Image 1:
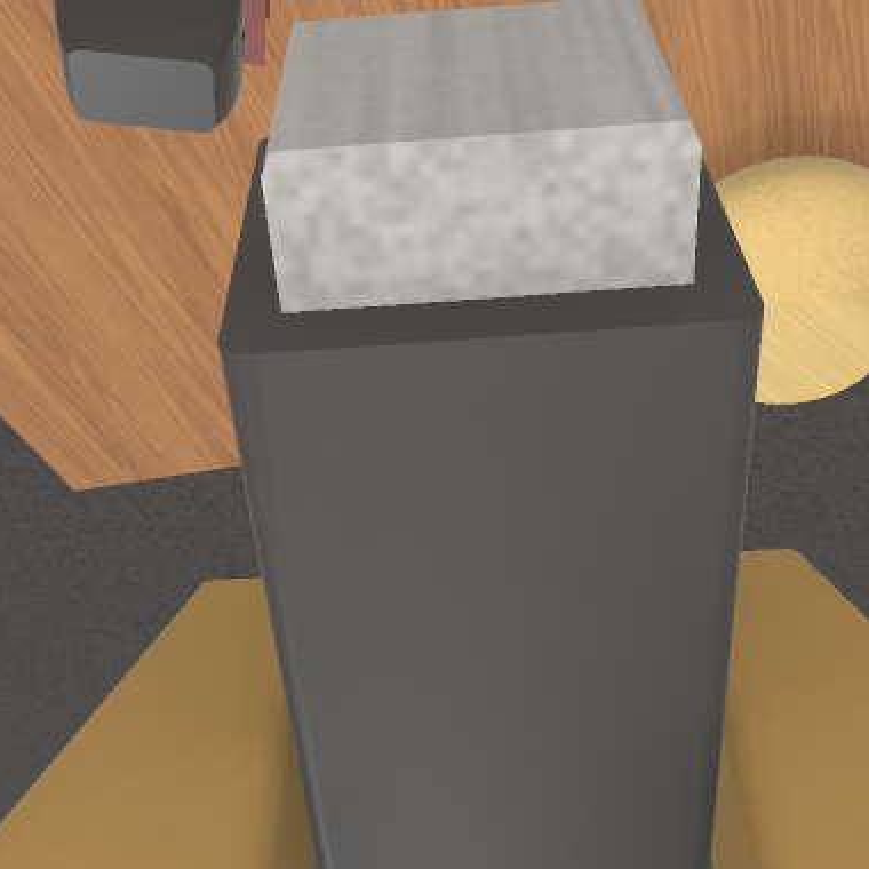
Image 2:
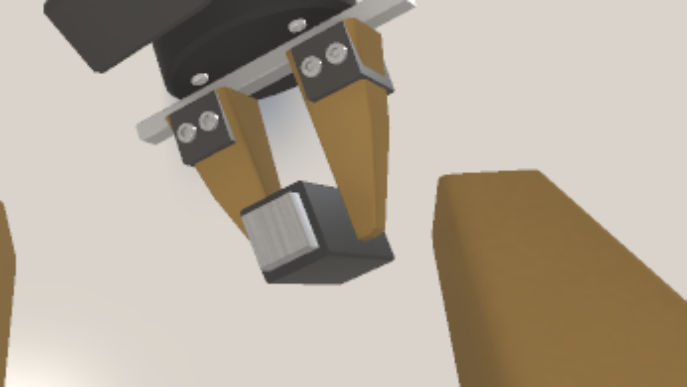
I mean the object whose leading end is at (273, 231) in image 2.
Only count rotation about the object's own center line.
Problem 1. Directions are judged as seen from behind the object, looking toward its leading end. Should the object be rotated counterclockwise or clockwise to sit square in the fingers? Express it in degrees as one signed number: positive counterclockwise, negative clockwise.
1

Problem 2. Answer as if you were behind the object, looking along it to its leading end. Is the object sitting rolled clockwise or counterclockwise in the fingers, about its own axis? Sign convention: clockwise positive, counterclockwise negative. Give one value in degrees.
1
